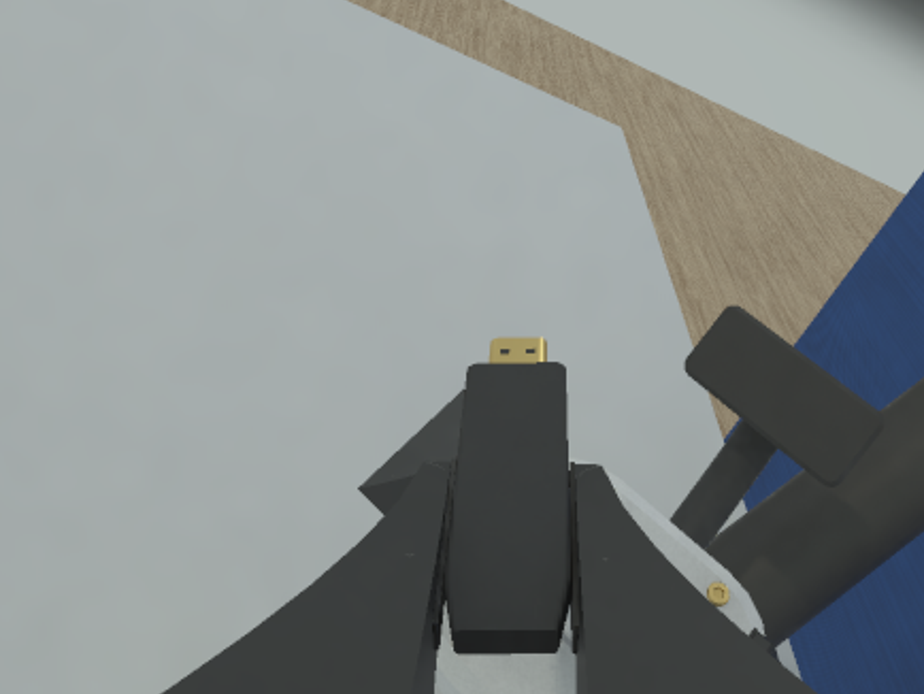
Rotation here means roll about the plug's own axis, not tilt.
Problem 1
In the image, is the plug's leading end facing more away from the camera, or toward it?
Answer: Away
